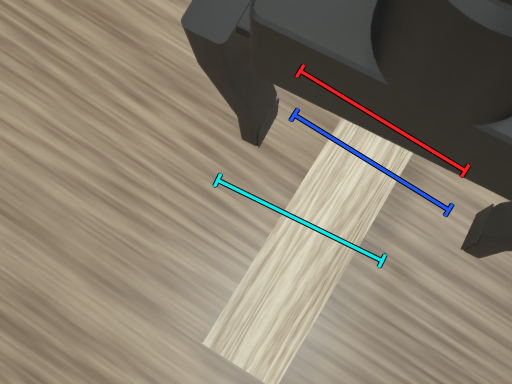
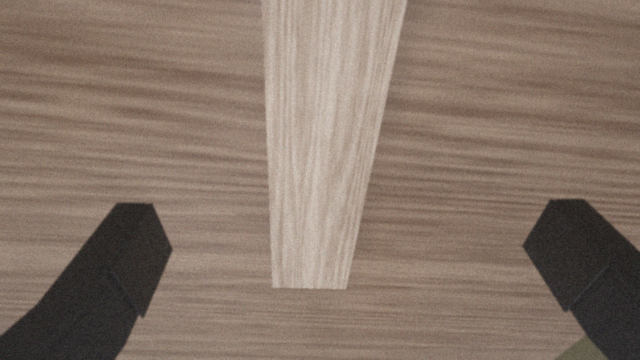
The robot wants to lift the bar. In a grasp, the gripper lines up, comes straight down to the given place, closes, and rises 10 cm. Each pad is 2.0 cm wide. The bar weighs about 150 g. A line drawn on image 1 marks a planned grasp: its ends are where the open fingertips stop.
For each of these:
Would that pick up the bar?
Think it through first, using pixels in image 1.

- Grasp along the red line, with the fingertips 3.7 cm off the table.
Open fingertips: [300, 70] and [465, 170]
Way in: clear.
Between the pads: nothing. They close 0.8 cm short of it.
Answer: No.
